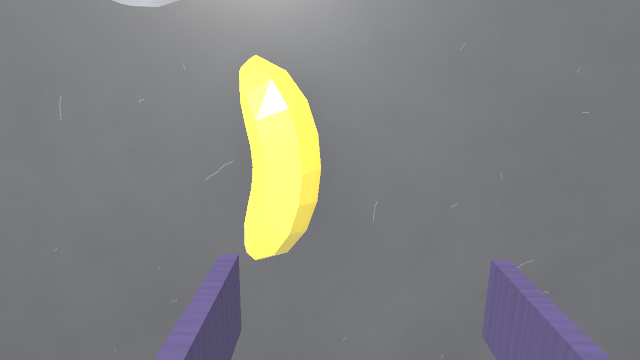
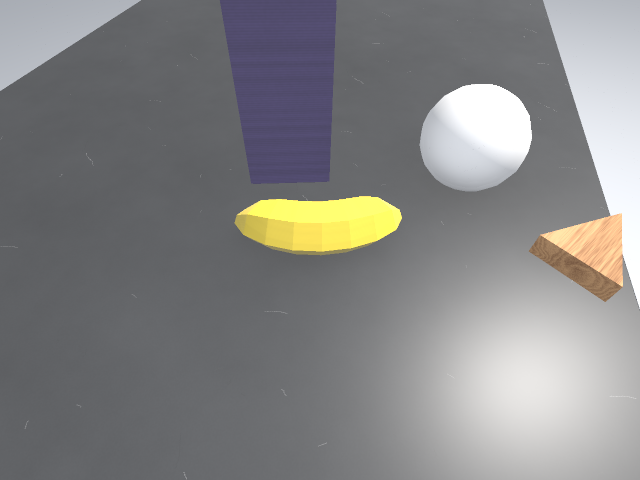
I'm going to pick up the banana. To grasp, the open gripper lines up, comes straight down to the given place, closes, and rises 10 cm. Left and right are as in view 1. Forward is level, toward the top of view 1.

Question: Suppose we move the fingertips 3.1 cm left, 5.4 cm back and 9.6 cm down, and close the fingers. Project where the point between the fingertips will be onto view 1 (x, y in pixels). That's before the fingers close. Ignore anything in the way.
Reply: (285, 291)

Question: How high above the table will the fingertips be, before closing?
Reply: 1.3 cm

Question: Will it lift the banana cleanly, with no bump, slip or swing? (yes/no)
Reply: no
